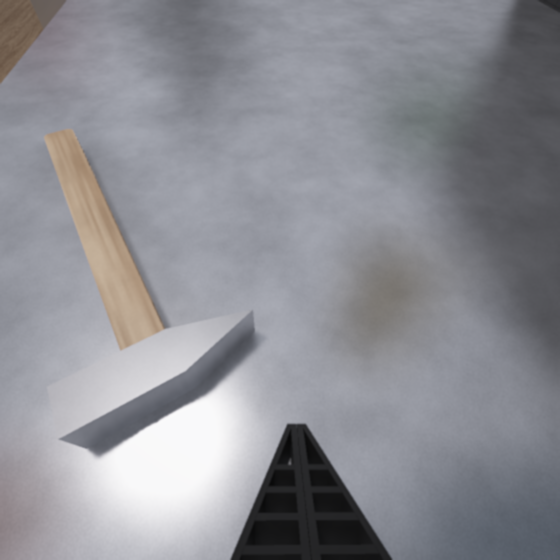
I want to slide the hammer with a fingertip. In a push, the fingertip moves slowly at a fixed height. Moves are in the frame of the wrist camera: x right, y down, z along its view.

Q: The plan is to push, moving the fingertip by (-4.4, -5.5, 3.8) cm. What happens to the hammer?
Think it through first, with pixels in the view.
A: The push goes from (296, 438) to (211, 305).
In the view, it goes mostly up.
The center of mass is at (141, 348).
The push's line passes right of the center of mass.
Pushing up, right of the center of mass, turns it counterclockwise.
Answer: It slides, and turns counterclockwise by about 25° (seen from above).

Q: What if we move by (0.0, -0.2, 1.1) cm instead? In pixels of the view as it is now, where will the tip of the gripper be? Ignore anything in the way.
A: (295, 423)

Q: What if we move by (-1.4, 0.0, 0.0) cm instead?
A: (264, 438)
